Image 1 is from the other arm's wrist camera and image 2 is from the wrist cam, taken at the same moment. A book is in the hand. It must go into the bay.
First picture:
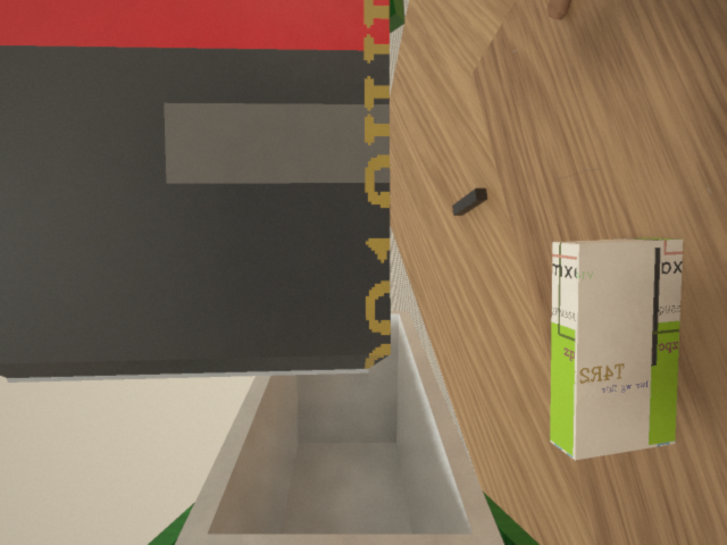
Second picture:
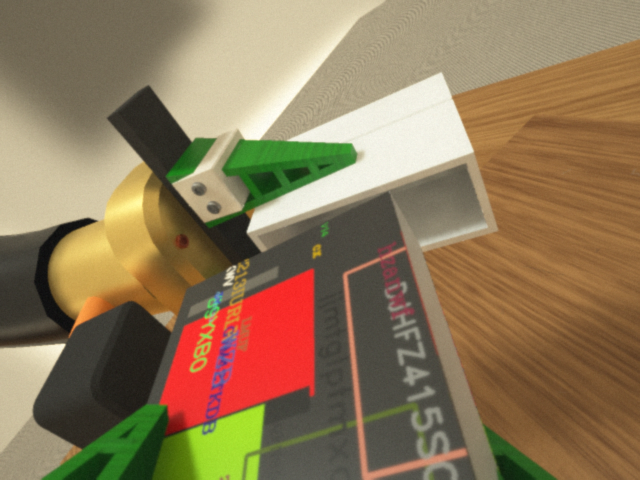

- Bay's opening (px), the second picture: (366, 231)
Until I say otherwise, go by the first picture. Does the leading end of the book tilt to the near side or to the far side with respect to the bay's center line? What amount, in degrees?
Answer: 7° to the near side
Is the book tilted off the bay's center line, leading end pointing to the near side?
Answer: Yes
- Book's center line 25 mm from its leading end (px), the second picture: (297, 344)
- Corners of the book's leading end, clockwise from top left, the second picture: (191, 287), (387, 192), (417, 244), (231, 324)
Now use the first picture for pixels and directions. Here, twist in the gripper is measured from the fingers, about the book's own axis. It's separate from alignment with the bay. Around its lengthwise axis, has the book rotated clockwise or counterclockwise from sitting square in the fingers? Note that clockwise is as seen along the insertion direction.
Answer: Counterclockwise
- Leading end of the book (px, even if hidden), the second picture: (299, 266)
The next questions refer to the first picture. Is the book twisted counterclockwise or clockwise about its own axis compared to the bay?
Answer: Counterclockwise
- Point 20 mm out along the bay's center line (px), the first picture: (344, 247)
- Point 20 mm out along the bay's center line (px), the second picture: (366, 282)
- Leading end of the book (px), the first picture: (265, 296)
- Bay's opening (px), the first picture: (345, 375)
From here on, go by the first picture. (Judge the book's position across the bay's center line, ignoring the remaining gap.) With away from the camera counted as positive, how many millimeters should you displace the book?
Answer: 14.6 mm
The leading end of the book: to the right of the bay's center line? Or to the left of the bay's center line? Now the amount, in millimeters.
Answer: 10.2 mm left
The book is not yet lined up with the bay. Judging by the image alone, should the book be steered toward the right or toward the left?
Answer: Toward the right
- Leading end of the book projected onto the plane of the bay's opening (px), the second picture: (306, 226)
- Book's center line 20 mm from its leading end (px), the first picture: (262, 118)
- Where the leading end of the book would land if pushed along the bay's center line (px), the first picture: (270, 431)
